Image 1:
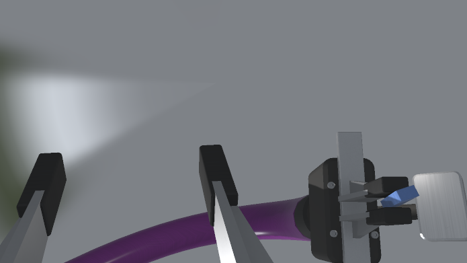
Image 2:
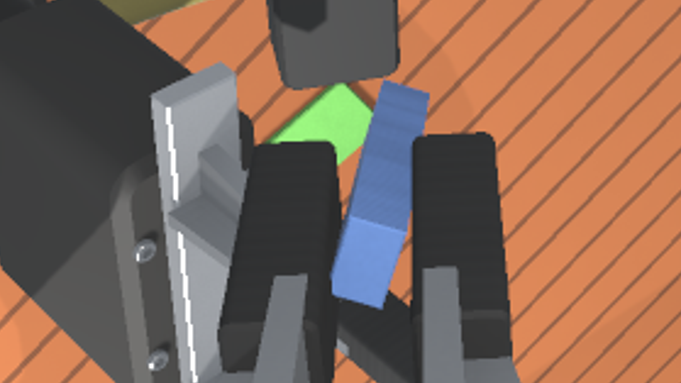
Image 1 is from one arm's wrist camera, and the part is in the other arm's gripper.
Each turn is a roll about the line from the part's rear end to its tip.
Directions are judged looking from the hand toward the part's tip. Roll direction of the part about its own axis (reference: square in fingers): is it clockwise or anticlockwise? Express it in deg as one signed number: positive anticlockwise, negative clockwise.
-19.8
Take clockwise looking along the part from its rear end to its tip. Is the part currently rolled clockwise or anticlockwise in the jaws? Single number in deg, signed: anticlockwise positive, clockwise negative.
-19.8
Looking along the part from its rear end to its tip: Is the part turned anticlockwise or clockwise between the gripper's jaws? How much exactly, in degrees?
19.8 degrees clockwise
